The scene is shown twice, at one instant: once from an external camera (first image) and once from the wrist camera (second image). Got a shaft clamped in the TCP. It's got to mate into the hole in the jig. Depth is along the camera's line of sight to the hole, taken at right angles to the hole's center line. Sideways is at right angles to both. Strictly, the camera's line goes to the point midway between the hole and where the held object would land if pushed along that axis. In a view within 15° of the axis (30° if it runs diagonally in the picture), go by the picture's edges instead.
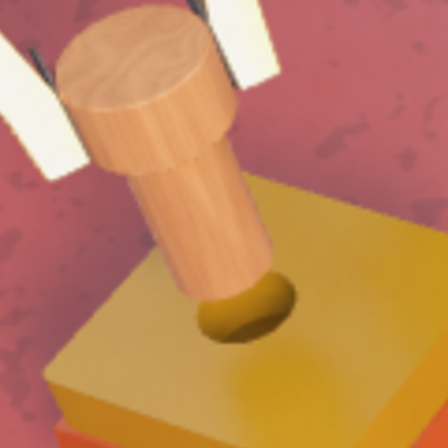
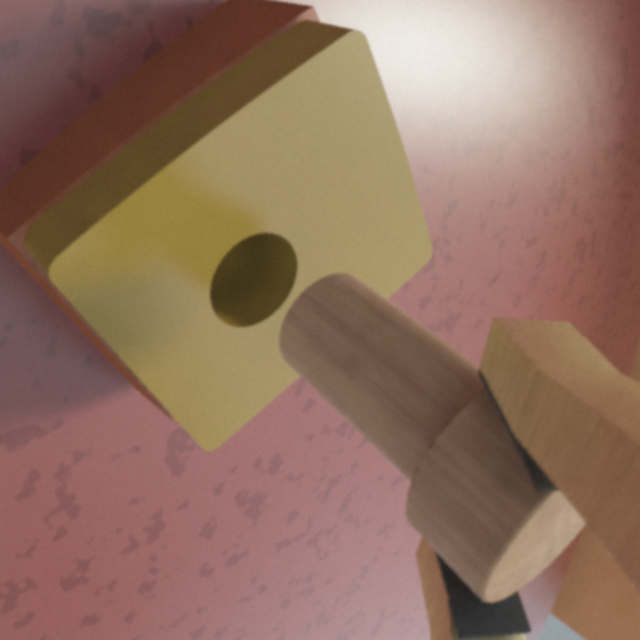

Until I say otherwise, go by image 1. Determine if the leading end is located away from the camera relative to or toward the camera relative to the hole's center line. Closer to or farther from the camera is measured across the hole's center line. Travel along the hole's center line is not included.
toward
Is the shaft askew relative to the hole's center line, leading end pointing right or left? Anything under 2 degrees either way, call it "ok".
ok
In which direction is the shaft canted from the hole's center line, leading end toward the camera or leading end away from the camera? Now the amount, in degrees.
0.9 degrees toward
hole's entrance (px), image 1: [246, 306]
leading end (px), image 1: [223, 263]
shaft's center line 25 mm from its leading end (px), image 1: [187, 181]
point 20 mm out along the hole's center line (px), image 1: [220, 244]
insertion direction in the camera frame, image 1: [0.11, 0.73, 0.68]
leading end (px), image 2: [325, 323]
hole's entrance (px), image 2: [255, 281]
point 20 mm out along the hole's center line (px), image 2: [312, 325]
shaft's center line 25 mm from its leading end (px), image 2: [408, 392]
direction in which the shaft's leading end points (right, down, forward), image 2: [-0.47, -0.56, 0.68]
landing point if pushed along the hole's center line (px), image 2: [271, 282]
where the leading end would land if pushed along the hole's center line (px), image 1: [248, 321]
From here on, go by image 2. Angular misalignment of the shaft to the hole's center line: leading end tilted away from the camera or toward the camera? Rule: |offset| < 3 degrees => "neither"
neither
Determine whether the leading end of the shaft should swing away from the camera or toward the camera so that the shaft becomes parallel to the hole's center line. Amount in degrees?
0.3 degrees toward
